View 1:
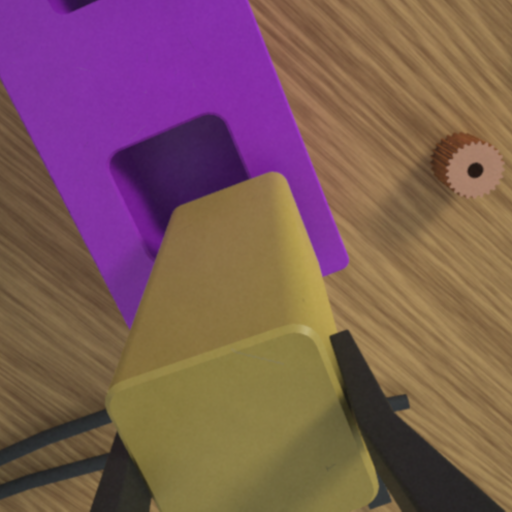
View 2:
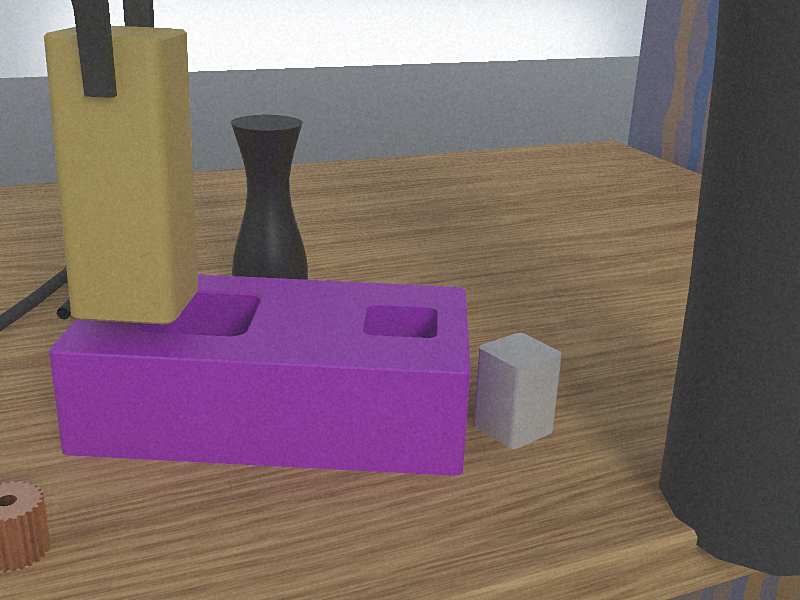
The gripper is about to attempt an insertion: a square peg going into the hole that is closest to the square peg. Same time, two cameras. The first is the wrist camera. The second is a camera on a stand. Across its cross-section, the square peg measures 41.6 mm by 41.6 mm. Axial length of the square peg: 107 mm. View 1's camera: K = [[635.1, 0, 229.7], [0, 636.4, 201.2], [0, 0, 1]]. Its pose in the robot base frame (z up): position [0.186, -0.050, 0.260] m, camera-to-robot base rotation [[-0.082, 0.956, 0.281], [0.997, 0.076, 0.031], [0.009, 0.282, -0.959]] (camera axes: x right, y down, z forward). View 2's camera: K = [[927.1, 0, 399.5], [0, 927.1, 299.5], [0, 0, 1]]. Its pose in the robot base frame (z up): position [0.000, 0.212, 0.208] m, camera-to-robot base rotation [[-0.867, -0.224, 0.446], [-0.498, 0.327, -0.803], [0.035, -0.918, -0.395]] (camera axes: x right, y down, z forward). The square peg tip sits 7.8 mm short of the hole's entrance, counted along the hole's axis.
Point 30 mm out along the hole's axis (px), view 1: (180, 217)
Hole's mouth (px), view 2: (202, 311)
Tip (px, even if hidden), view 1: (245, 242)
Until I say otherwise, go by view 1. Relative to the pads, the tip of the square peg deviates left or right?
Right
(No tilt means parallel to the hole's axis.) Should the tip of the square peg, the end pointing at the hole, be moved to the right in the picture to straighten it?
No
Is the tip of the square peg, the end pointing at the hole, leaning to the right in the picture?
Yes
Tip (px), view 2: (137, 303)
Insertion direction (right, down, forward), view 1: [-0.01, -0.28, 0.96]
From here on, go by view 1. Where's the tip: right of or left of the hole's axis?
Right
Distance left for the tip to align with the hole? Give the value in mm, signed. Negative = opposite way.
21
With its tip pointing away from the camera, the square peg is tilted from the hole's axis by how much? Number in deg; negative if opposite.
-1
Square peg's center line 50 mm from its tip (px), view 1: (245, 309)
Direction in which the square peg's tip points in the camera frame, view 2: [-0.04, 0.93, 0.36]
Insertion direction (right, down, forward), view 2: [-0.03, 0.92, 0.40]
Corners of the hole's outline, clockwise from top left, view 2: (164, 289), (262, 293), (243, 335), (135, 330)
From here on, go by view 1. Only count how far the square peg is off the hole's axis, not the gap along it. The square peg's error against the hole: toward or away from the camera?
Away
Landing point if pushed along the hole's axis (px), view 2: (138, 321)
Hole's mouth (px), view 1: (186, 191)
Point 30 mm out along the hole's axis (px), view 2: (198, 244)
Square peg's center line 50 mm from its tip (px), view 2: (128, 183)
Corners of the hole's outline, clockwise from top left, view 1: (102, 158), (219, 109), (267, 222), (155, 267)
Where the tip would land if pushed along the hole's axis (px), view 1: (245, 234)
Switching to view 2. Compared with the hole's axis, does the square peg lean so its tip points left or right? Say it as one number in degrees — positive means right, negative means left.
-1
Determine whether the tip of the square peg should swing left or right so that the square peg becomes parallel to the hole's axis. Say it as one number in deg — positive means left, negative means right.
-1
